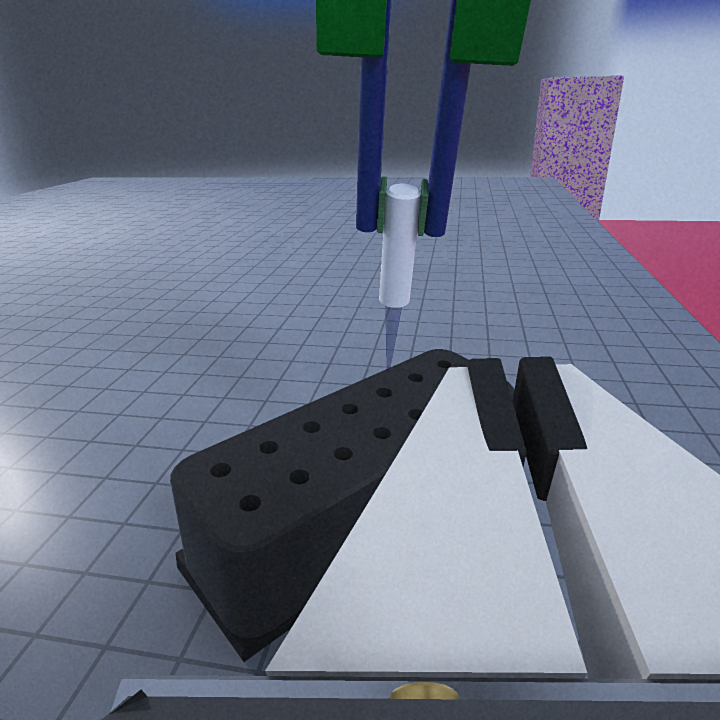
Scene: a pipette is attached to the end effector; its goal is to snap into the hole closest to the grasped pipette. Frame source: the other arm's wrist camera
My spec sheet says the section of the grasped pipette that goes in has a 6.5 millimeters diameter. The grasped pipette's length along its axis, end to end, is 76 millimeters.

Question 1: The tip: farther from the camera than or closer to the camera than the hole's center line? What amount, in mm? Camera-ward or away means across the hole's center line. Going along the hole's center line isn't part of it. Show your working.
Tip at (388, 370), hole at (384, 392)
Gap along the axis ≈ 11.1 mm
Pushed straight in, it lands at (386, 393)
Its miss has a component of 0.5 px closer to the camera
Scale that way ≈ 1.36 px/mm
Offset = 0.5 / 1.36 = 0.4 mm
=> 0.4 mm closer
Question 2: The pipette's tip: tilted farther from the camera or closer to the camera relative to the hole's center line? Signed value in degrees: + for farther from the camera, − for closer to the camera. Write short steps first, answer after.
If it were straight, the pipette would be seen about 58° from end-on
It's seen about 49° from end-on
Its rear end leans 58 - 49 = 9° closer to the camera, so its tip points farther from the camera
=> +9
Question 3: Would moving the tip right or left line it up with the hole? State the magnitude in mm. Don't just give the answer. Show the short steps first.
Tip at (388, 370), hole at (384, 392)
Gap along the axis ≈ 11.1 mm
Pushed straight in, it lands at (386, 393)
Its miss has a component of 1.7 px right
Scale that way ≈ 2.4 px/mm
Offset = 1.7 / 2.4 = 0.7 mm
=> 0.7 mm left
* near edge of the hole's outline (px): (384, 397)
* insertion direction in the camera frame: [-0.05, 0.85, 0.52]
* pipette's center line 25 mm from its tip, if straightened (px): (392, 315)
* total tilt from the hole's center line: 8°
